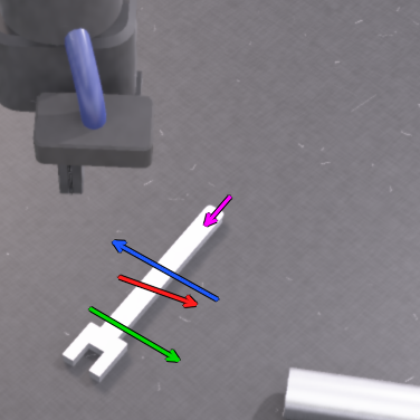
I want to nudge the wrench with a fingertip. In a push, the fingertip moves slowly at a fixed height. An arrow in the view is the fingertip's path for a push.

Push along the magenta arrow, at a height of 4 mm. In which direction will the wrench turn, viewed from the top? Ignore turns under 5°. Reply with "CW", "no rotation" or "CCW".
no rotation
